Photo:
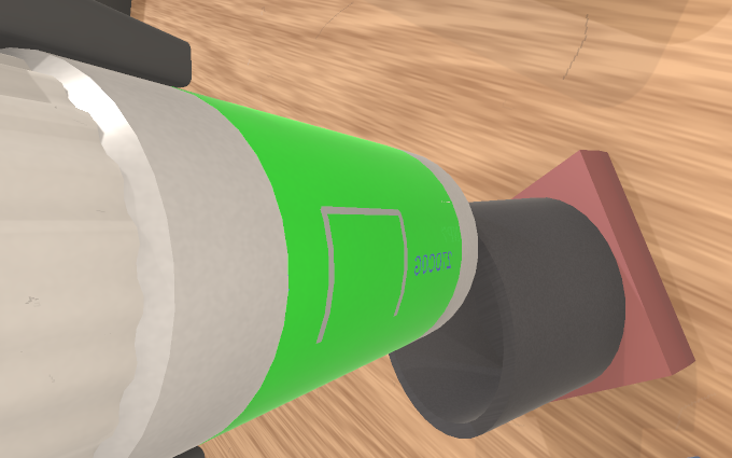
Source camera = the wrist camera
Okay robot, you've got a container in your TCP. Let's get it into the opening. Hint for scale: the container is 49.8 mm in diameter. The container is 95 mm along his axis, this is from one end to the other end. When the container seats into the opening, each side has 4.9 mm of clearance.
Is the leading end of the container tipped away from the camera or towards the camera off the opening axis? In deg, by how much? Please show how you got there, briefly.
If it were straight, the container would be seen about 61° from end-on
It's seen about 31° from end-on
Its rear end leans 61 - 31 = 30° towards the camera, so its leading end points away from the camera
=> 30° away
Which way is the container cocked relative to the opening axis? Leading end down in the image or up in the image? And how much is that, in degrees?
2° up
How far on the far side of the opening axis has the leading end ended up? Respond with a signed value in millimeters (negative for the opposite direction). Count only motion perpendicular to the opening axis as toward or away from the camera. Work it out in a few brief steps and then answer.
Leading end at (392, 245), opening at (435, 320)
Gap along the axis ≈ 14.8 mm
Pushed straight in, it lands at (438, 239)
Its miss has a component of 18.0 px towards the camera
Scale that way ≈ 1.93 px/mm
Offset = 18.0 / 1.93 = 9.3 mm
=> -9.3
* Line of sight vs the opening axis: 58°
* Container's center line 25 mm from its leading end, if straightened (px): (295, 257)
